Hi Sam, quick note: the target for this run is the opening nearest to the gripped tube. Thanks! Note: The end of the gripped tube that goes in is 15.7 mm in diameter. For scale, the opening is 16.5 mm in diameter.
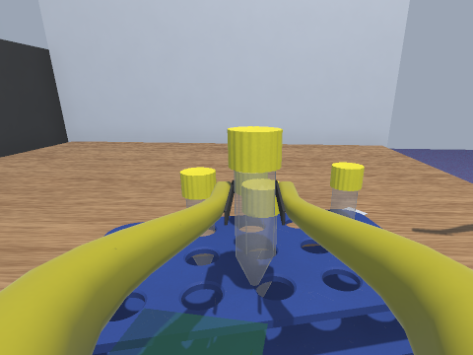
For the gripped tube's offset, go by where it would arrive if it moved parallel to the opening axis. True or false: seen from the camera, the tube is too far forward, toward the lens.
False
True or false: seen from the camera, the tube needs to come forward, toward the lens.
True
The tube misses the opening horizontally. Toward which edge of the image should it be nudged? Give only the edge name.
right
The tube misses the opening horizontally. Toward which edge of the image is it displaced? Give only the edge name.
left
